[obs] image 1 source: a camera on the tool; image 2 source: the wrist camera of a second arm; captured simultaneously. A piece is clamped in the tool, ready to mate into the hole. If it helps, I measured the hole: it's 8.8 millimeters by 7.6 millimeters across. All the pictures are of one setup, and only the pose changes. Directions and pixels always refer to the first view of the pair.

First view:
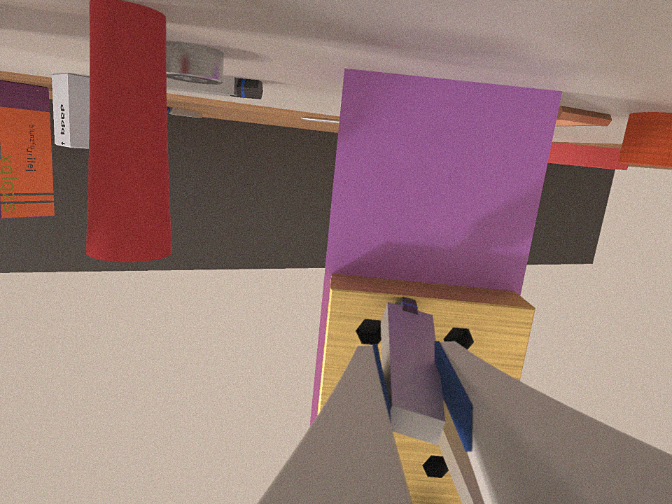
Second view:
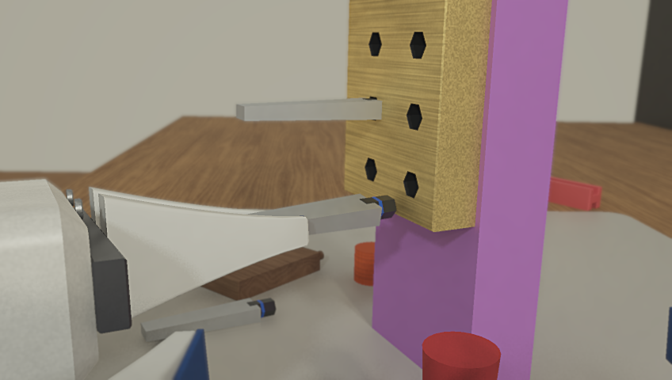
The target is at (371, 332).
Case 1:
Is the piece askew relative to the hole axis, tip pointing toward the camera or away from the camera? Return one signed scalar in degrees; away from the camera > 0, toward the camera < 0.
2.8

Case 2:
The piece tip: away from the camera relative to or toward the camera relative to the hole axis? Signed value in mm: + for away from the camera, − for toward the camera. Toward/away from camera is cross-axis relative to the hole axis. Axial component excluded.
-4.9

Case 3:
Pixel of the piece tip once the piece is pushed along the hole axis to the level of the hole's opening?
(404, 306)

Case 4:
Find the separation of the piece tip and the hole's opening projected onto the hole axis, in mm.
2.0 mm

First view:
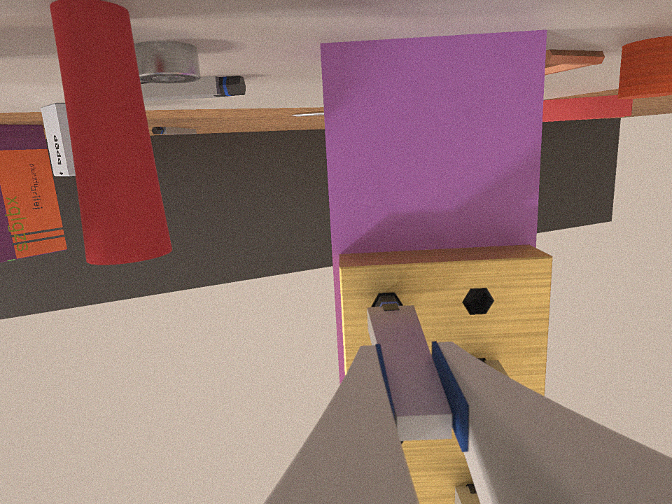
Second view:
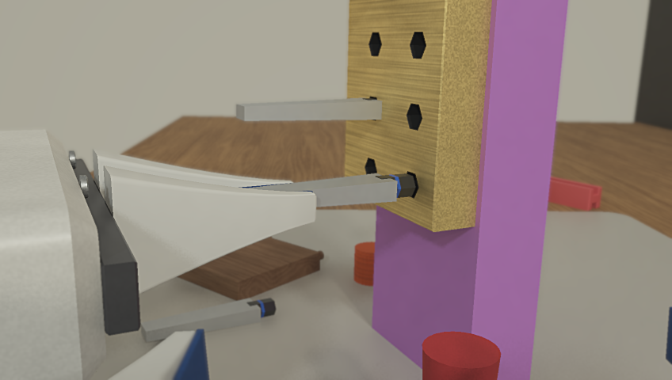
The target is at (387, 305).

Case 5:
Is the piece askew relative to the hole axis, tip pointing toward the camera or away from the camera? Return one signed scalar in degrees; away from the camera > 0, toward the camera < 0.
0.0

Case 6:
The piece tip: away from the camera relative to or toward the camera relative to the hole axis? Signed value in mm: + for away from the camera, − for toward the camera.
0.0

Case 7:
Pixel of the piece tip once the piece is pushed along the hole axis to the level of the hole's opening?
(387, 305)

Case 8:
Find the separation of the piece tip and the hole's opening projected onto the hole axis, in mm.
0.6 mm

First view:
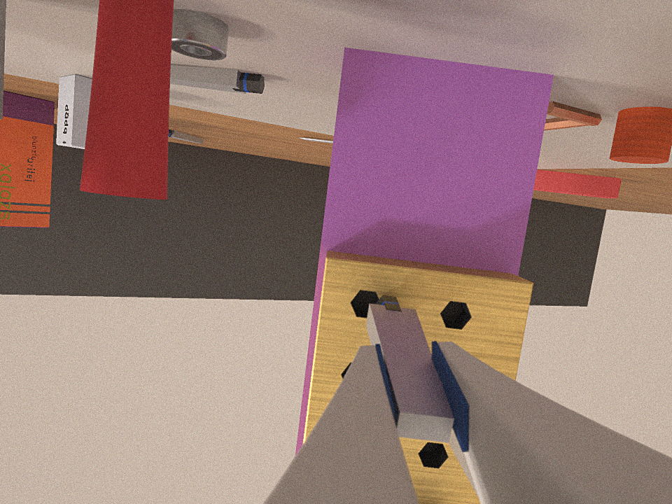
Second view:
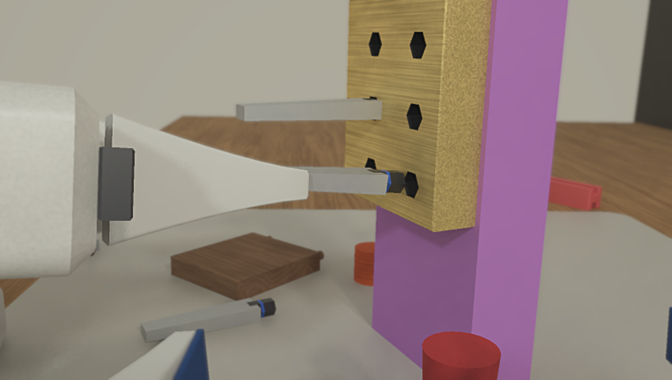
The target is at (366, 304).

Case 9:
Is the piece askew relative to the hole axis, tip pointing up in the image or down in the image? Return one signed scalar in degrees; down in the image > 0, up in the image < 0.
-6.1

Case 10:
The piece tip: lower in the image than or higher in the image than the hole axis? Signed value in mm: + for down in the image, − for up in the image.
0.5

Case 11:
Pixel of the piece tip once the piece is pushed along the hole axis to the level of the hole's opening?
(387, 306)

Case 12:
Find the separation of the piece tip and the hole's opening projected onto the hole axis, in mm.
0.5 mm

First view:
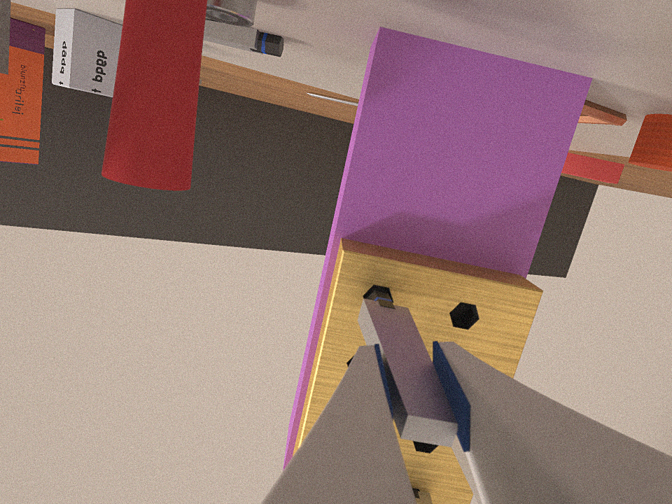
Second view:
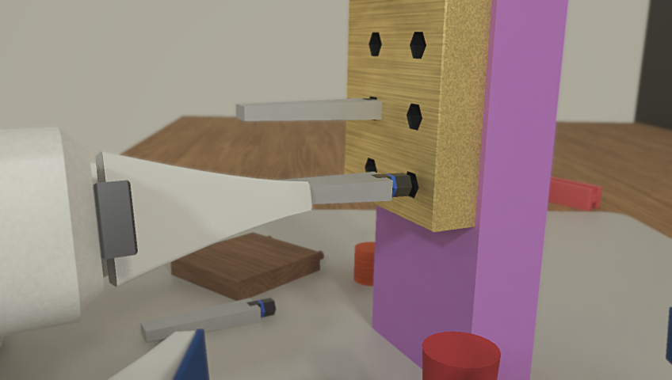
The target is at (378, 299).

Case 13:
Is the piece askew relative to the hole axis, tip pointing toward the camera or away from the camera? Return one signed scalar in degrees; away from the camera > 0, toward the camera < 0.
-1.9

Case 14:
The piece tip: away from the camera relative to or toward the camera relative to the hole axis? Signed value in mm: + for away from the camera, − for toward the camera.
0.2

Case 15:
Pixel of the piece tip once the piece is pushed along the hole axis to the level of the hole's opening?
(377, 299)

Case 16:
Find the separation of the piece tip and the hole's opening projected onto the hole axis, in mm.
1.8 mm

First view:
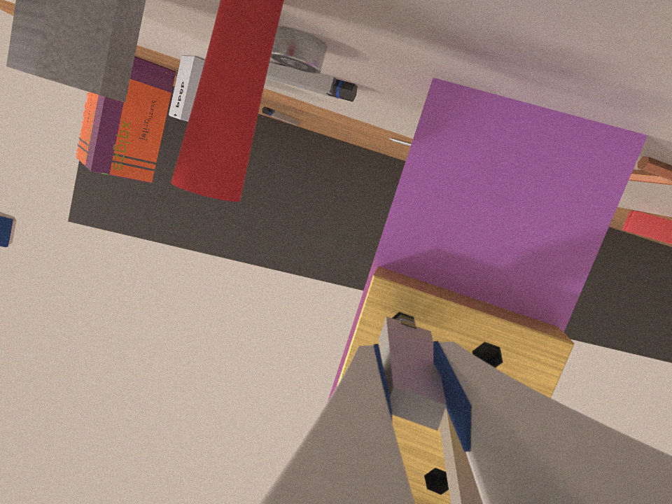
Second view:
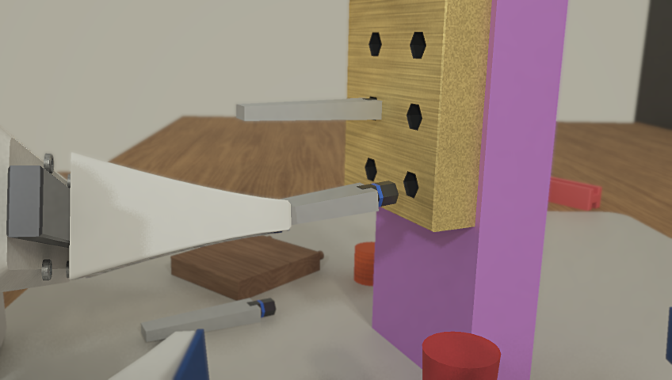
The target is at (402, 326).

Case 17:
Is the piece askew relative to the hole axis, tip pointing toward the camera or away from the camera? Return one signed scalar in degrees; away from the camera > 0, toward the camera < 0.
4.8

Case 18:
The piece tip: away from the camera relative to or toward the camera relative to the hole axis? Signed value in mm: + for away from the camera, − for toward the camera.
-1.7

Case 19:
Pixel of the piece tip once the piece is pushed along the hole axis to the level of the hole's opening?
(404, 321)

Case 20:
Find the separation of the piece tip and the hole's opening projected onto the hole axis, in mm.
6.3 mm

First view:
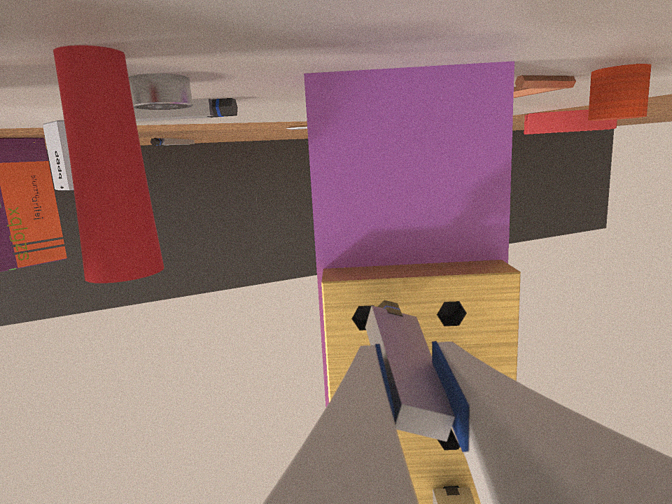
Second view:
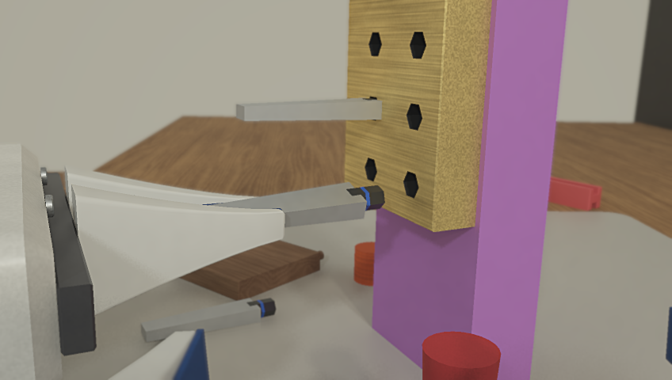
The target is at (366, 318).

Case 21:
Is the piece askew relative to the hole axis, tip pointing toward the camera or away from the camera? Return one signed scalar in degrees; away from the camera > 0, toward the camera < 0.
1.9

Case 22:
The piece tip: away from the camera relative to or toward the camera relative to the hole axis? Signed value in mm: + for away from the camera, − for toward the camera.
-3.4

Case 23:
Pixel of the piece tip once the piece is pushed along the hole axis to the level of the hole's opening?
(384, 302)

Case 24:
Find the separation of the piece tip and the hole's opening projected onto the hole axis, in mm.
7.8 mm
